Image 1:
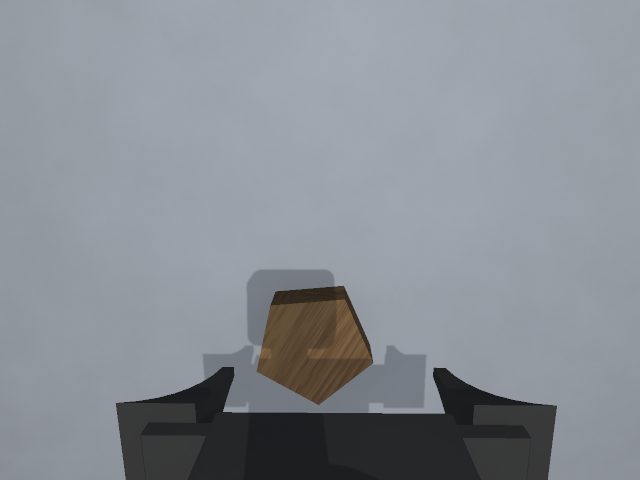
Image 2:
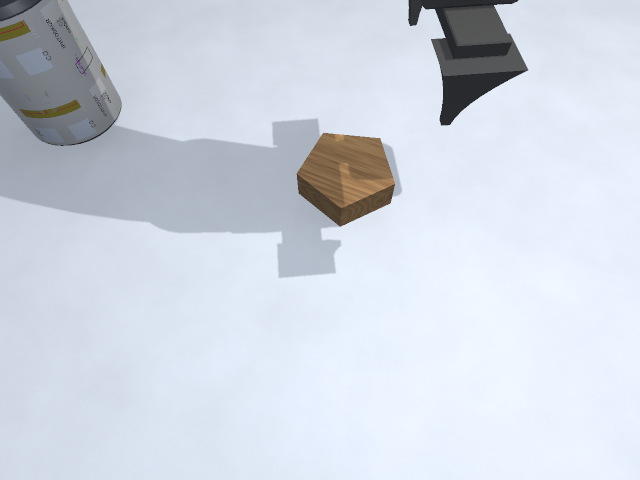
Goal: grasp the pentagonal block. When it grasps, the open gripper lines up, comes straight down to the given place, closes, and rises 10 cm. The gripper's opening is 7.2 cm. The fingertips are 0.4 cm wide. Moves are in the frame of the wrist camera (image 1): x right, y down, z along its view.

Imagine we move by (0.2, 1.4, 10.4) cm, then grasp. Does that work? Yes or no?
No
